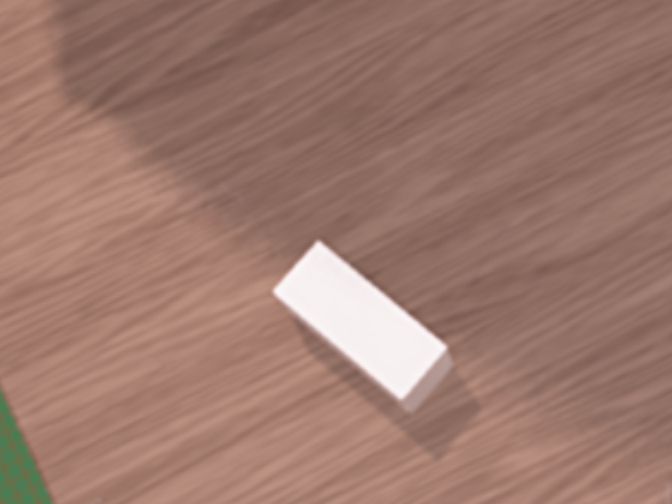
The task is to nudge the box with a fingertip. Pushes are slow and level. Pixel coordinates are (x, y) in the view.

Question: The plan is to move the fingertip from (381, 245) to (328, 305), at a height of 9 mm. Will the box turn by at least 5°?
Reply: Yes.
